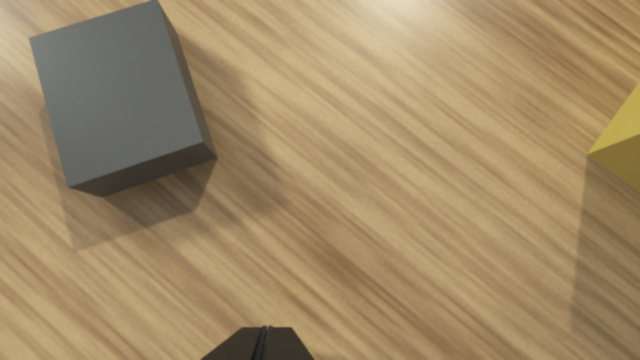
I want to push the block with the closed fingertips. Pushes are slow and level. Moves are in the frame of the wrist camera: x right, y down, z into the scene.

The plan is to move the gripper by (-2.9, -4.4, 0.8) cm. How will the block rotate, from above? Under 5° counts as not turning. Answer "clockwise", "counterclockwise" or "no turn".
no turn

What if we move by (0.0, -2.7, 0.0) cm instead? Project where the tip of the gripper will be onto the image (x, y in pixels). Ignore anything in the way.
(267, 221)

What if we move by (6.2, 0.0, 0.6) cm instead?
(524, 330)
